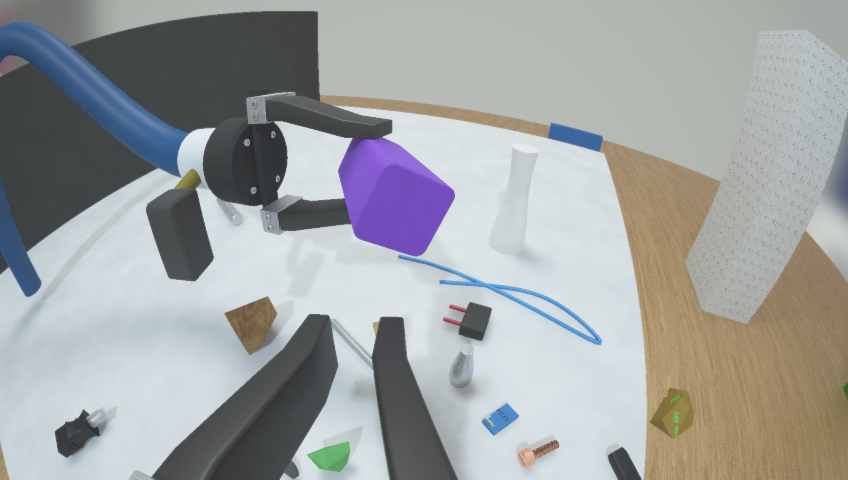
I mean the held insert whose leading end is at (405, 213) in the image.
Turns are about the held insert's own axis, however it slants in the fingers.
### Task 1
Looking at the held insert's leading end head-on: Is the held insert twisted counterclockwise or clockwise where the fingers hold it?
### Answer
clockwise
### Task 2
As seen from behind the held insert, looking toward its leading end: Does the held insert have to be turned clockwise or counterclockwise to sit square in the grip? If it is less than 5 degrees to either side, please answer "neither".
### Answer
clockwise
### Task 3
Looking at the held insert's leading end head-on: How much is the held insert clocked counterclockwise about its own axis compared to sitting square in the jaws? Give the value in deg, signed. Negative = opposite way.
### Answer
-26
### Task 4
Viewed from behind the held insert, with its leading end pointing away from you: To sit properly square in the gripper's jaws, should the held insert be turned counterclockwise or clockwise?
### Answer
clockwise
